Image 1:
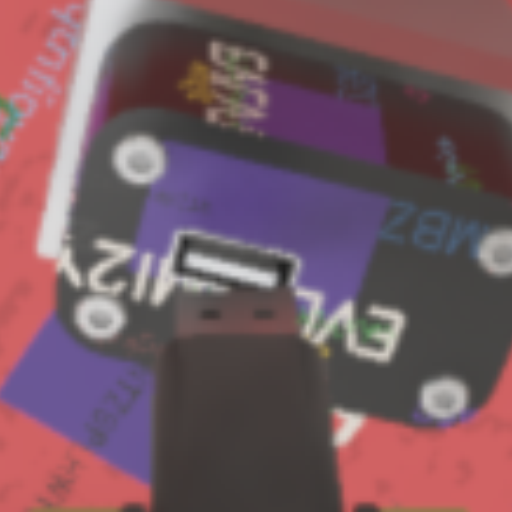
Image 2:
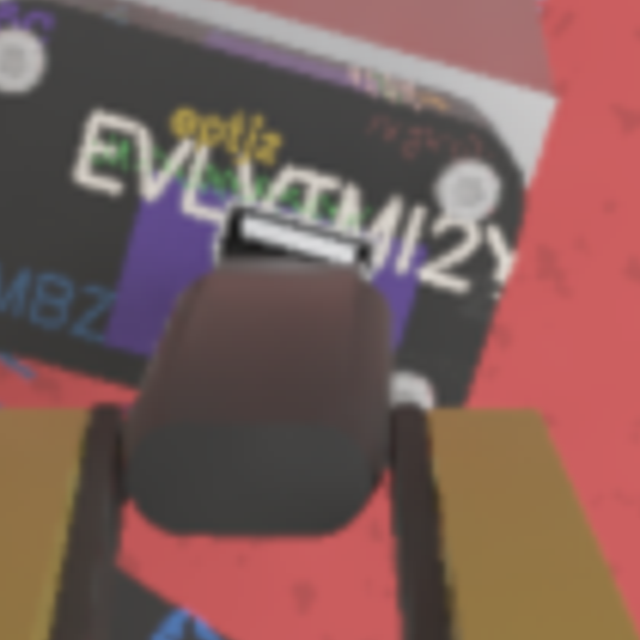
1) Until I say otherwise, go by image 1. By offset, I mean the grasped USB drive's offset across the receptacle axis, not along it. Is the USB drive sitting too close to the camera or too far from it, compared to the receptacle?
Too close
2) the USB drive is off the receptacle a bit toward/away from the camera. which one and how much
toward, 1.1 mm
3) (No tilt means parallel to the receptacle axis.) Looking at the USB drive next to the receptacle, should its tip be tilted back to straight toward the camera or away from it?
Its tip should be tilted back toward the camera.
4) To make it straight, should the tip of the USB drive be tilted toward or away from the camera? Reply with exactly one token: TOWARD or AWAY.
TOWARD
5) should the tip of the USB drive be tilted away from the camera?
no
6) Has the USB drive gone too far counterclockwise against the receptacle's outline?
Yes
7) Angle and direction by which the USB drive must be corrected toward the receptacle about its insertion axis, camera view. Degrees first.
15.8° clockwise
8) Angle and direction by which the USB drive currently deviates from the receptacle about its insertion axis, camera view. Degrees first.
15.8° counterclockwise
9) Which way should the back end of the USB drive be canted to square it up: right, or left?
It should be canted left.
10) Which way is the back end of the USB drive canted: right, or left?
It's canted right.
